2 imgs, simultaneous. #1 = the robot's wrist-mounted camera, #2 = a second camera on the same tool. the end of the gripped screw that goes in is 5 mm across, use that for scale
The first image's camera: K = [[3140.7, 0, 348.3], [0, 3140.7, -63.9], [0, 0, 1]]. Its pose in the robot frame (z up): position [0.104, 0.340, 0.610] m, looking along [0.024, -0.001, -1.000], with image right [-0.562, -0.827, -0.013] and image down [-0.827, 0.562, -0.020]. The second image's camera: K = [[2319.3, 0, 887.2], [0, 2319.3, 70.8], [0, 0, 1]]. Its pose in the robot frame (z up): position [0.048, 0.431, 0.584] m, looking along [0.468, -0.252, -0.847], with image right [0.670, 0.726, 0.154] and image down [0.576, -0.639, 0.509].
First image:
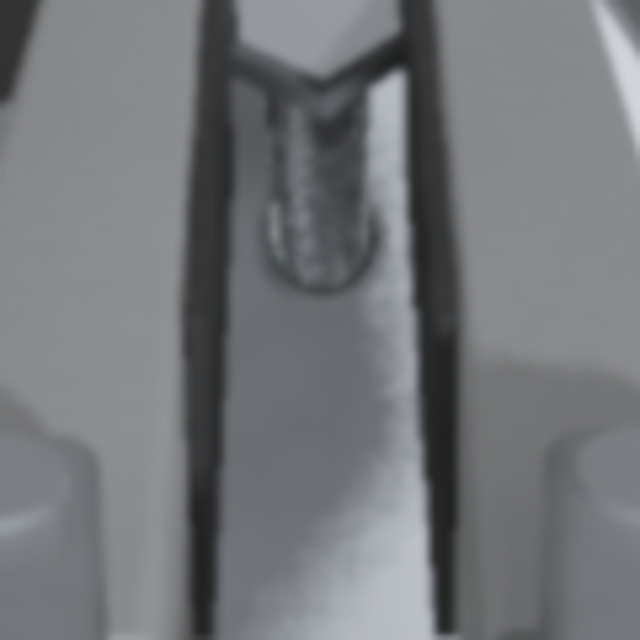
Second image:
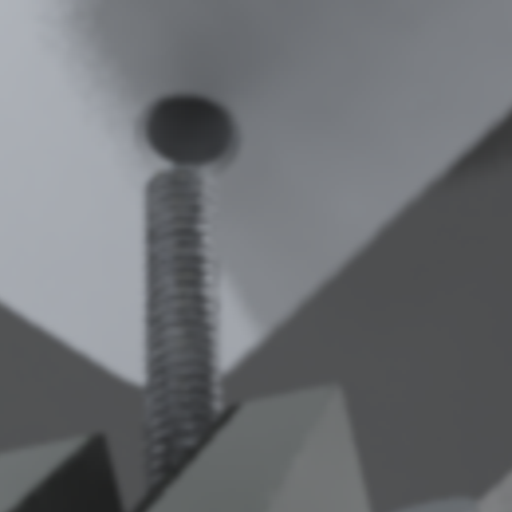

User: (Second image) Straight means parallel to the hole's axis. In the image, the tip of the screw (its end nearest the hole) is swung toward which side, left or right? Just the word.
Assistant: left
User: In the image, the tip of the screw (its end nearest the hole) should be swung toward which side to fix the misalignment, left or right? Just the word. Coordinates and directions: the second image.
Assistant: right
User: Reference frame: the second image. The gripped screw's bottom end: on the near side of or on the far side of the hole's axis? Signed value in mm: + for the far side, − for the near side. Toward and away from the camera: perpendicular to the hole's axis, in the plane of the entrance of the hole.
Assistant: 0.2
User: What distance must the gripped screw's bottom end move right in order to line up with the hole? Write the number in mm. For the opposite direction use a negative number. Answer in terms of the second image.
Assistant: -0.1
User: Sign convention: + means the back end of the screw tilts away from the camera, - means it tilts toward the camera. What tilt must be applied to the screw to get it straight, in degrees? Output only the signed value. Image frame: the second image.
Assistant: -21
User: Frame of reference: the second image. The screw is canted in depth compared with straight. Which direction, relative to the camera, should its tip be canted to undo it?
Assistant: Away from the camera
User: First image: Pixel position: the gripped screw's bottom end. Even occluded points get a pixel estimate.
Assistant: (319, 244)
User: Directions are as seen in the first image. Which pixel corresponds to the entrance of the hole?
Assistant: (322, 241)
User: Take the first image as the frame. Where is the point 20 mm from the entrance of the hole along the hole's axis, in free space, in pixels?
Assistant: (313, 273)
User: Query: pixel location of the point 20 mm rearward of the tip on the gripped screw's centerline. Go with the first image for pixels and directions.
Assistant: (318, 108)
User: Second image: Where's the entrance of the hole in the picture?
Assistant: (188, 136)
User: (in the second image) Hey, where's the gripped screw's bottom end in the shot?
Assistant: (181, 183)
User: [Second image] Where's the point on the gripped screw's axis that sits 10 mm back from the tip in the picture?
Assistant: (182, 306)
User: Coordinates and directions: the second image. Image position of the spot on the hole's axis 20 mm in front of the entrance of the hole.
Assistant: (156, 303)
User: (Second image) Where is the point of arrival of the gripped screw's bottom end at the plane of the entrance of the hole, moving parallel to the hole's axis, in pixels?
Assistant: (189, 139)
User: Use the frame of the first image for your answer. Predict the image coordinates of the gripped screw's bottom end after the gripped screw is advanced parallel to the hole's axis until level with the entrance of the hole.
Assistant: (322, 236)
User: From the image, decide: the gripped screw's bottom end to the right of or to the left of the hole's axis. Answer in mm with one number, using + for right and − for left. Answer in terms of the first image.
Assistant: 0.0
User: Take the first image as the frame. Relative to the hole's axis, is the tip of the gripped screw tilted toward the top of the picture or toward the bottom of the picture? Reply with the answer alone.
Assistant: Down
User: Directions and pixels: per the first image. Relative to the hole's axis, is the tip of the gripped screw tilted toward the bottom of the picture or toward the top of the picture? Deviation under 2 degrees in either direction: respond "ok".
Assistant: Down
